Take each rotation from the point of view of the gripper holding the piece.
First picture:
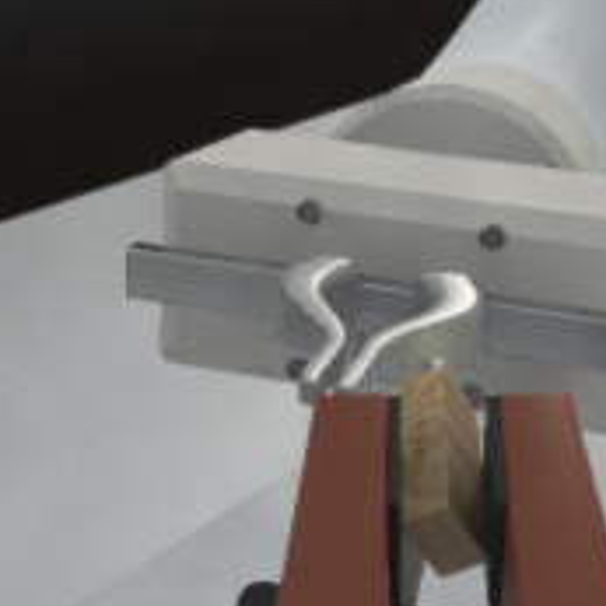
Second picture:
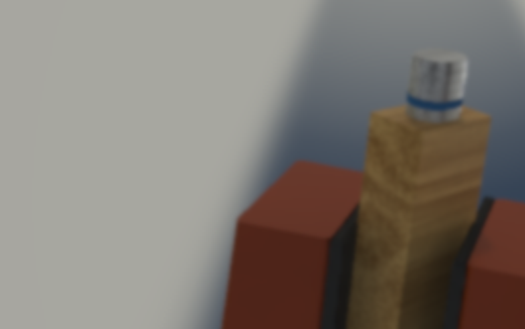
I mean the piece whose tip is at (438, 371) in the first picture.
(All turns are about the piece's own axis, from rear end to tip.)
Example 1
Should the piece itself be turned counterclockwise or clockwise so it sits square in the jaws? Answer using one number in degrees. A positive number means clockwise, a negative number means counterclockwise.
28

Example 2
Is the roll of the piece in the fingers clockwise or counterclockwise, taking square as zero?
counterclockwise
